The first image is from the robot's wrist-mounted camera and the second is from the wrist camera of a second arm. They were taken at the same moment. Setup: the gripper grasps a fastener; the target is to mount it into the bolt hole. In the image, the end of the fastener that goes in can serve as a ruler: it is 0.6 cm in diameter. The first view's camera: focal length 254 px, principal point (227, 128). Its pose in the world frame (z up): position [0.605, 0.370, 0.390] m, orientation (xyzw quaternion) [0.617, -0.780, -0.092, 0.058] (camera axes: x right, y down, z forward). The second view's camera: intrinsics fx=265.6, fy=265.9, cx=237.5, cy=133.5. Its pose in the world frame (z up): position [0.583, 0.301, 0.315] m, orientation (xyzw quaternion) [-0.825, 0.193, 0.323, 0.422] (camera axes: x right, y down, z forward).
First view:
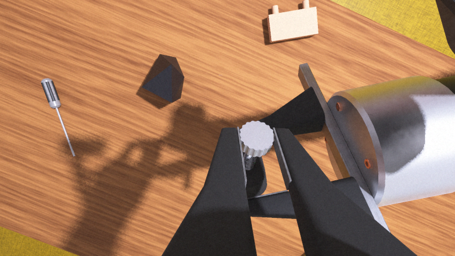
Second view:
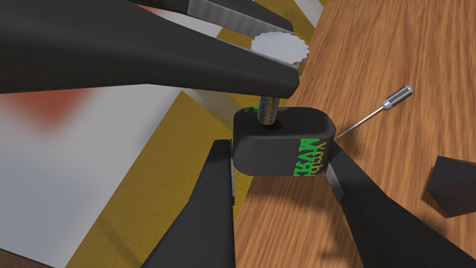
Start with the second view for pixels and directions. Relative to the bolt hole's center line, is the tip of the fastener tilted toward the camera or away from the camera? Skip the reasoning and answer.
away
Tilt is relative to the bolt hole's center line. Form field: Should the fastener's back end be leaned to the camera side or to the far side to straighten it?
The back end should be leaned 15.0° to the far side.
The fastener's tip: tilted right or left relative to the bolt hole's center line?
left
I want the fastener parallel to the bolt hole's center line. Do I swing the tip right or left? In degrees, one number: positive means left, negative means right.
-3.6
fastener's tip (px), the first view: (247, 164)
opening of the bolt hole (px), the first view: (248, 162)
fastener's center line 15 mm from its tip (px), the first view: (252, 148)
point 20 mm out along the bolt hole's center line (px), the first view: (242, 143)
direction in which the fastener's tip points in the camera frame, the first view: [-0.08, 0.58, 0.81]
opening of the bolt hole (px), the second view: (271, 124)
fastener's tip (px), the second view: (266, 118)
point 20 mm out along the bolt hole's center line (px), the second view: (279, 64)
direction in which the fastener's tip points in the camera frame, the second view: [-0.05, 0.64, 0.77]
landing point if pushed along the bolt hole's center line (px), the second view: (265, 123)
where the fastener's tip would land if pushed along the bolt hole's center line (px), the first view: (248, 166)
